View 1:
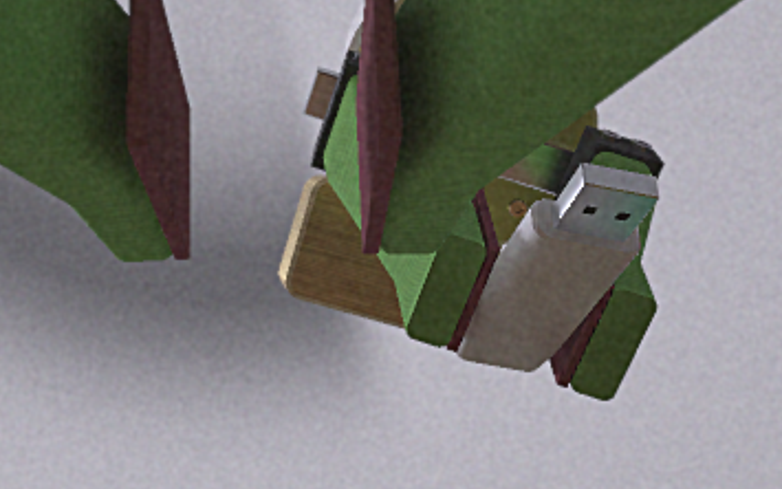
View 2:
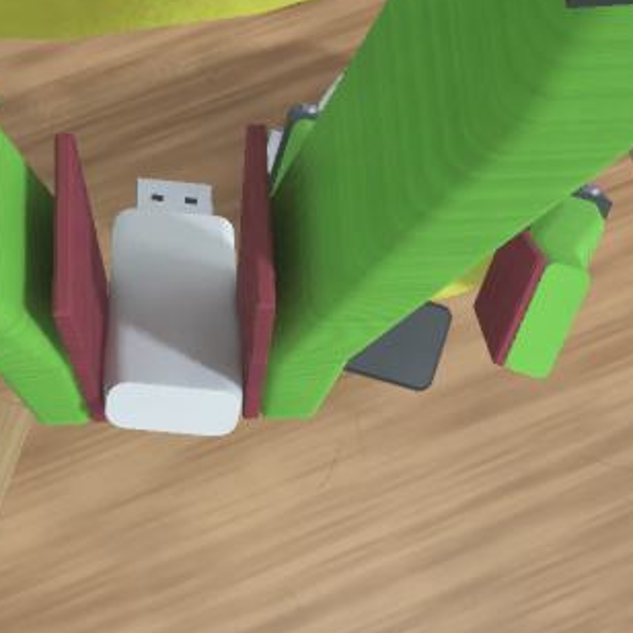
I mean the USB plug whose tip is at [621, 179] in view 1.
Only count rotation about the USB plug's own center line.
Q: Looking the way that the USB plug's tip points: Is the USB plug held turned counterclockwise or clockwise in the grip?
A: Clockwise
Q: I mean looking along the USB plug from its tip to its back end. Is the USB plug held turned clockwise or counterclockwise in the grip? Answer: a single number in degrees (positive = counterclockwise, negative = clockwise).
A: 9
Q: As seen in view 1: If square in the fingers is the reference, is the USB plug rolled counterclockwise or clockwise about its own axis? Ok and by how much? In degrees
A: 9° counterclockwise
